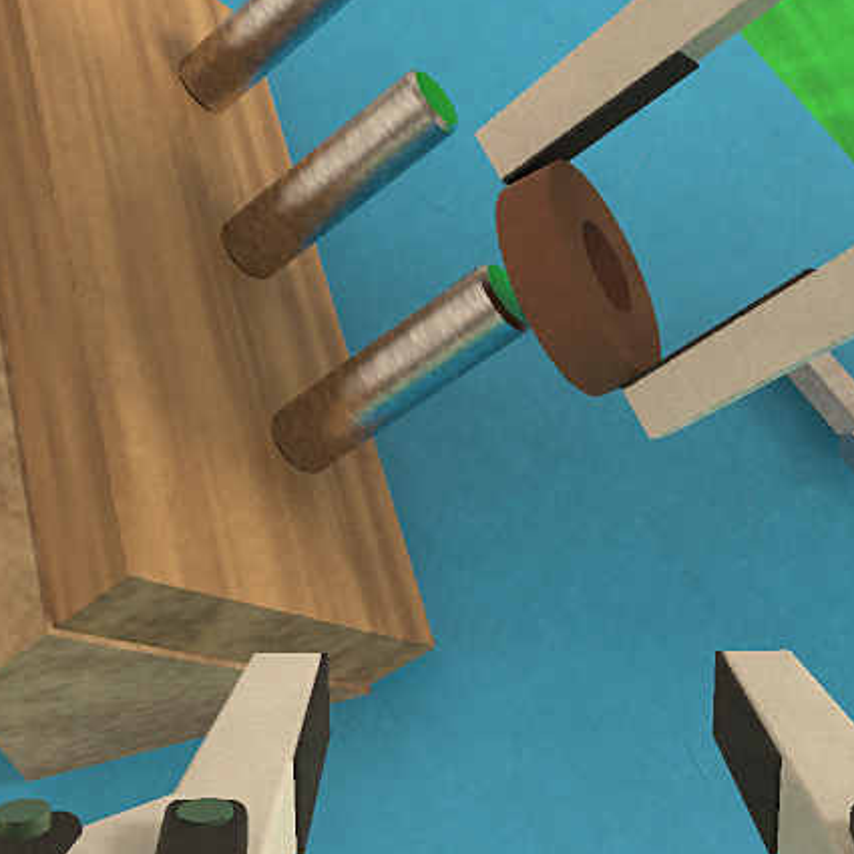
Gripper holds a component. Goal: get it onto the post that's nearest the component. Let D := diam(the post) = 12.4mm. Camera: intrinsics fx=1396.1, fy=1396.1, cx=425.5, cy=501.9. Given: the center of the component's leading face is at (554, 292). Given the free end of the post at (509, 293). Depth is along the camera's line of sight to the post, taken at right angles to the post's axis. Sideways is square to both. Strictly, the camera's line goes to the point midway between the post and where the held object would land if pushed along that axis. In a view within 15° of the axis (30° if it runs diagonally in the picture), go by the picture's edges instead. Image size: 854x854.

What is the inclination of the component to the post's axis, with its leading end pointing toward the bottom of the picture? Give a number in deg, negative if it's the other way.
-9
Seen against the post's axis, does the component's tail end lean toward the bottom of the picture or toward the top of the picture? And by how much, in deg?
down, 9°
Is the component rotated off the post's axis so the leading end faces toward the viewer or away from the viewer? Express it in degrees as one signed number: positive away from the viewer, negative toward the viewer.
0
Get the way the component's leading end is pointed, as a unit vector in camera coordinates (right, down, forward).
[-0.83, 0.35, 0.44]
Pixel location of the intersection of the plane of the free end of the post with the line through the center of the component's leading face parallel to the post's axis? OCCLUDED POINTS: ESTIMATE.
(521, 314)
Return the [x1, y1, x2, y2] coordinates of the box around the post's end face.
[487, 264, 531, 323]
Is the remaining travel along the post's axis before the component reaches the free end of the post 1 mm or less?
no
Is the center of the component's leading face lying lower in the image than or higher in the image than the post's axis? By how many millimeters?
lower, 3.6 mm
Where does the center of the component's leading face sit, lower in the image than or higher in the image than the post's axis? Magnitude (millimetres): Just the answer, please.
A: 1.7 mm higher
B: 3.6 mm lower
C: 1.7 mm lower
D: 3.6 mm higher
B
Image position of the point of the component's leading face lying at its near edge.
(523, 314)
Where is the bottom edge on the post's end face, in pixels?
(529, 322)
